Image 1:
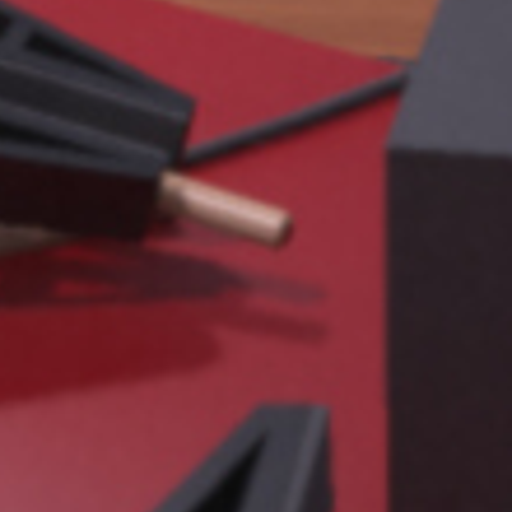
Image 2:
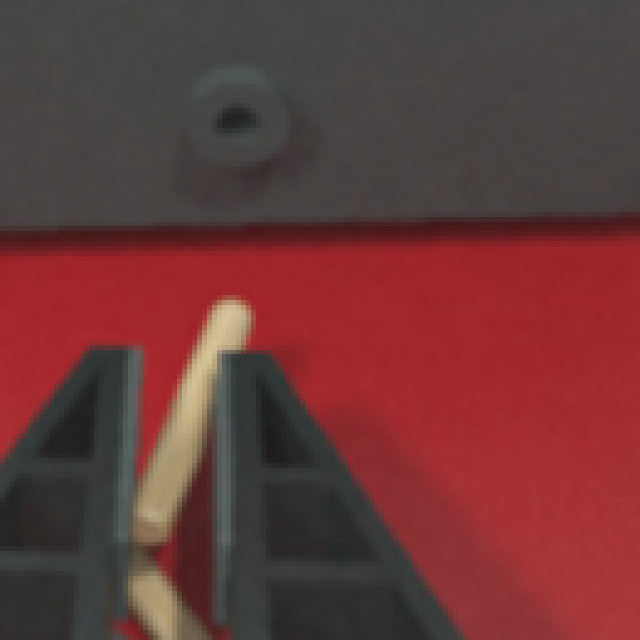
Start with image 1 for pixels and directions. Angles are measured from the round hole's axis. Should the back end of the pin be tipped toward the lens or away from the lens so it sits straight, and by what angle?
Toward the lens, 9°
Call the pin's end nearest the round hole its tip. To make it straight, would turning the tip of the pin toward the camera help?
No
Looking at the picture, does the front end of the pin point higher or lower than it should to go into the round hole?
lower
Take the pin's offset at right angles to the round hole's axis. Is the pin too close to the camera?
No.
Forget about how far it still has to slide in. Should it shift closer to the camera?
Yes
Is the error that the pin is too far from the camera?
Yes
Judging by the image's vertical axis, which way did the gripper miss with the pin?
Down
